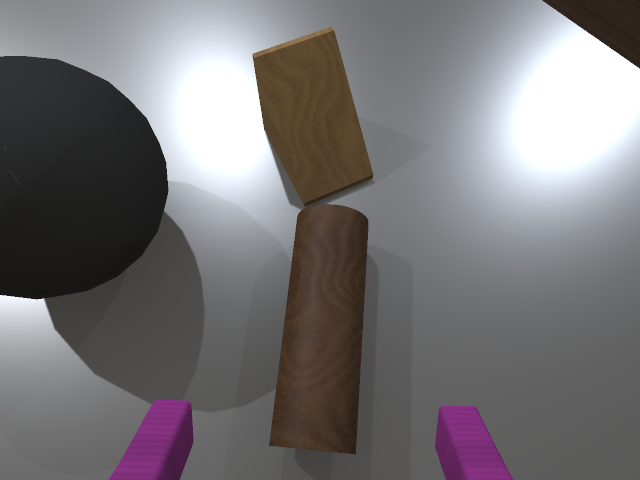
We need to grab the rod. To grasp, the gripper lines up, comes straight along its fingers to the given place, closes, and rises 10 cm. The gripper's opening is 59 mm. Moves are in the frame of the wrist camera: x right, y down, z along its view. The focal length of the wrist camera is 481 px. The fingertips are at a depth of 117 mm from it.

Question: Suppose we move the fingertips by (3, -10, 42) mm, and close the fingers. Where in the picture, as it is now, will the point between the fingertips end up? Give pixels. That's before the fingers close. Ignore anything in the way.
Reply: (325, 346)

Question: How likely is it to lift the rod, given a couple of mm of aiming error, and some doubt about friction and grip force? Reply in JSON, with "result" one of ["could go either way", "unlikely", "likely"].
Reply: {"result": "likely"}

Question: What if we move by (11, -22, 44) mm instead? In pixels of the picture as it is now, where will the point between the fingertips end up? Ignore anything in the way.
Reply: (349, 307)

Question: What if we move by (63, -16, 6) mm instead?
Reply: (561, 353)

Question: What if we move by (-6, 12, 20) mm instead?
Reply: (294, 439)

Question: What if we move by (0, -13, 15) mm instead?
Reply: (315, 357)
